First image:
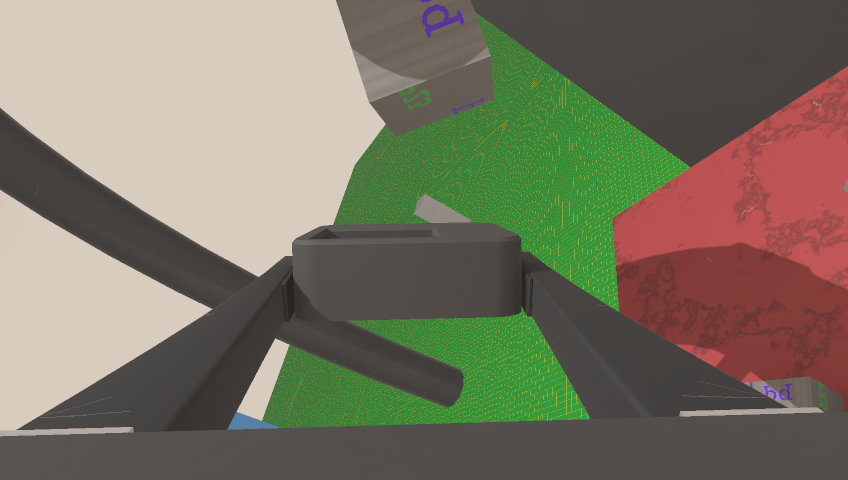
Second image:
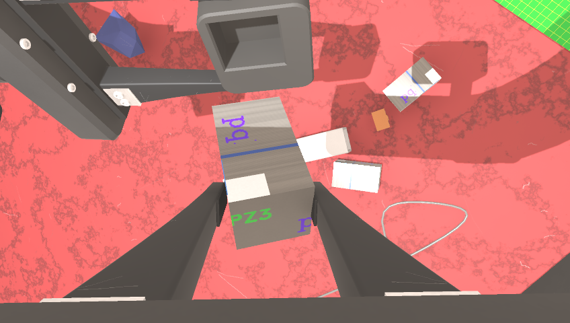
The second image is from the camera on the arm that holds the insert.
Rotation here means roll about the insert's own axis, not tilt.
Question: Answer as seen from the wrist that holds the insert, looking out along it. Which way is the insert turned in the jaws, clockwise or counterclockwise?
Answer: Counterclockwise

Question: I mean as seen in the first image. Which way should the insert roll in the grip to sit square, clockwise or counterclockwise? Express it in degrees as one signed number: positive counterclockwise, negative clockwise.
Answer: 2

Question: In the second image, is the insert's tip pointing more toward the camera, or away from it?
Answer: Away
